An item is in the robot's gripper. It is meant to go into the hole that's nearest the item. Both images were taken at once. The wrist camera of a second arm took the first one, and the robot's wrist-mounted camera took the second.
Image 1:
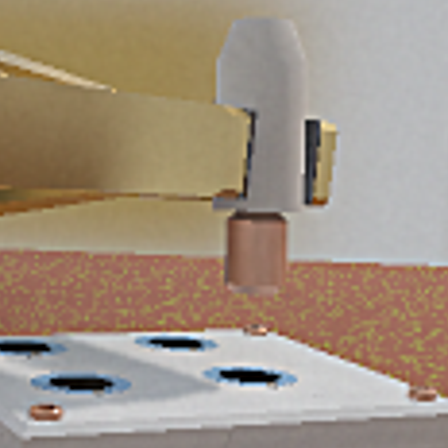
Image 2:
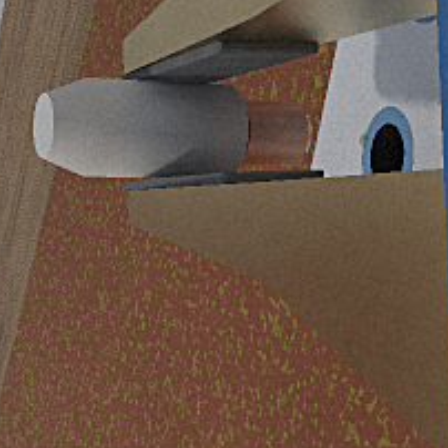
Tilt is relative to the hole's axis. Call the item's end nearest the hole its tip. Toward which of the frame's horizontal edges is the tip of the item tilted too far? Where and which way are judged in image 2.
Toward the top edge
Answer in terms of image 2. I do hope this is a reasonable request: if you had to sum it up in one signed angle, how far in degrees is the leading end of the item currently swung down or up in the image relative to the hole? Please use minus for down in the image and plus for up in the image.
+2°
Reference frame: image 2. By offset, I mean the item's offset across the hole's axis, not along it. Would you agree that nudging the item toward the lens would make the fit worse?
No
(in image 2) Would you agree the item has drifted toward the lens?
No
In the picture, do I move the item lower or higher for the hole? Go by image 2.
Move it lower in the picture.
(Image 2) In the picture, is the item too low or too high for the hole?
It's too high in the picture.
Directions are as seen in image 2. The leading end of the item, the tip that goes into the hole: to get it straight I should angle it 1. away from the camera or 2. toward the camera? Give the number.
2
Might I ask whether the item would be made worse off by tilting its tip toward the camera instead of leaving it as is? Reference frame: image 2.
No
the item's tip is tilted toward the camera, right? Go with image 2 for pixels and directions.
no
